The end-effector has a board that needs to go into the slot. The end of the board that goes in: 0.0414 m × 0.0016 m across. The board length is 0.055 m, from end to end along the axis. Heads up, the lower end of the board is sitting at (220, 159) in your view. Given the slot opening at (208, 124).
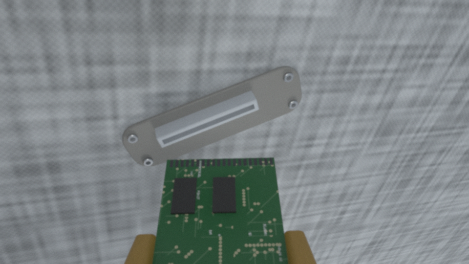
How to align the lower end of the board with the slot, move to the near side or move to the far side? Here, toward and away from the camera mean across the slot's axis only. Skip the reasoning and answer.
Far side
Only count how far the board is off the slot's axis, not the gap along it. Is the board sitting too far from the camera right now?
No
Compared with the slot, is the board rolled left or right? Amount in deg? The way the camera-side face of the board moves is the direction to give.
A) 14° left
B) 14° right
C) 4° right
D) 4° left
B
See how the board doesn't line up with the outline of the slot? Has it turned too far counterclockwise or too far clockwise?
clockwise
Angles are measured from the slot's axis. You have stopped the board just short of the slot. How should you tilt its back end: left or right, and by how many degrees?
Right, 15°
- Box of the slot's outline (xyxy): [161, 104, 254, 144]
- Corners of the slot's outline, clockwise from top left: (161, 140), (253, 104), (254, 108), (164, 144)
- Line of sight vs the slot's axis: 42°
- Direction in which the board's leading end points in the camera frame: [-0.02, -0.70, 0.71]
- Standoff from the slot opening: 22.5 mm
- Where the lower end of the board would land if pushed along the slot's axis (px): (207, 123)
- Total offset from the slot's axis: 1.1 mm
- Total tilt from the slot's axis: 15°
